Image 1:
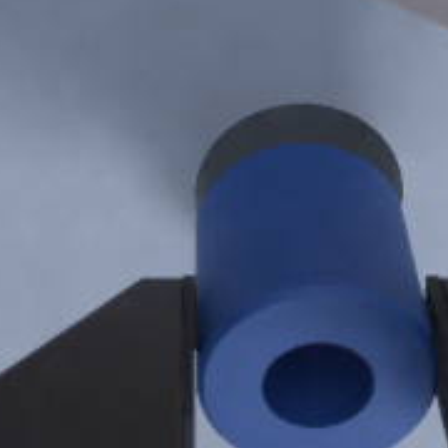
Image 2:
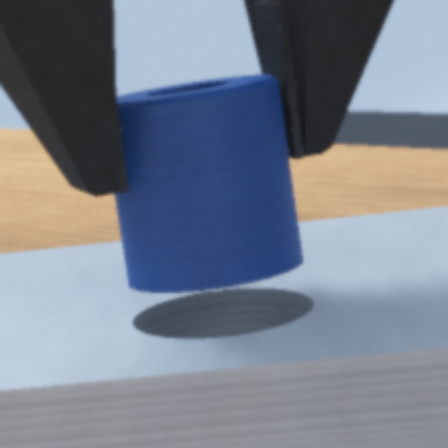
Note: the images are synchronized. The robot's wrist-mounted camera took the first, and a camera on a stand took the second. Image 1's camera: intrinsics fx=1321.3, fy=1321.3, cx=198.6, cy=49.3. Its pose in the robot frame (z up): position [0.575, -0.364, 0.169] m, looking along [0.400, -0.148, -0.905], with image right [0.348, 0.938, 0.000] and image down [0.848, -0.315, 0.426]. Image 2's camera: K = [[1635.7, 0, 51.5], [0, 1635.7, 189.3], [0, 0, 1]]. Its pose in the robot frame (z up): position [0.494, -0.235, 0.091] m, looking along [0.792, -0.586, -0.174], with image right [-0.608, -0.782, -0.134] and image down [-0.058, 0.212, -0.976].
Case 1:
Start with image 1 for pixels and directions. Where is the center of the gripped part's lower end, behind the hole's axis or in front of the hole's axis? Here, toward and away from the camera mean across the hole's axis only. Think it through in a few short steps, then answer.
Image 1: leading end at (299, 231), hole at (298, 195)
Image 2: leading end at (215, 272), hole at (222, 312)
Let g be the gap along the axis, d the offset away from image 1's camera, and s the offset to the right in image 1
s ≈ -0.5 mm
In image 1 it looks 4.1 mm out along the axis: 0.53 g + 0.85 d = 4.1
In image 2 it looks 5.6 mm out along the axis: 0.97 g + 0.23 d - 0.13 s = 5.6
Solving: g = 5.4 mm, d = 1.5 mm
Final answer: Behind

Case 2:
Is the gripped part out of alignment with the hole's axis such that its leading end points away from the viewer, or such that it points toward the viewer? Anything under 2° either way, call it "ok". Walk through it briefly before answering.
If it were straight, the gripped part would be seen about 33° from end-on
It's seen about 37° from end-on
Its back end leans 37 - 33 = 4° away from the viewer, so its leading end points toward the viewer
Final answer: Toward
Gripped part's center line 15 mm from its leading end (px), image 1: (309, 315)
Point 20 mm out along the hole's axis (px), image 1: (311, 294)
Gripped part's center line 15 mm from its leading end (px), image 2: (199, 165)
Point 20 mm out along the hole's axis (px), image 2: (205, 170)
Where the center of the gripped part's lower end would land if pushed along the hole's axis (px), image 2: (219, 309)
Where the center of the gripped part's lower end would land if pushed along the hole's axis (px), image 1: (296, 206)

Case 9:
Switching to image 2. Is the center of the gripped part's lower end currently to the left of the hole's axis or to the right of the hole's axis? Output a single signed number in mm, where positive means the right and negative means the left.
-0.3

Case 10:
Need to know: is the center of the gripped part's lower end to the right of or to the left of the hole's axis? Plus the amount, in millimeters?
0.3 mm left

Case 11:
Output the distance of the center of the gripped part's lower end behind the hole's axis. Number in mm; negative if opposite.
1.5

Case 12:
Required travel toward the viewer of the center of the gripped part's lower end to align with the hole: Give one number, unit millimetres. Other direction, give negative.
1.5

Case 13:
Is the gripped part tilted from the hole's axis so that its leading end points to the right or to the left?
Right

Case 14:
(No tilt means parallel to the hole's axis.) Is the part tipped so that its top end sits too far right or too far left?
left
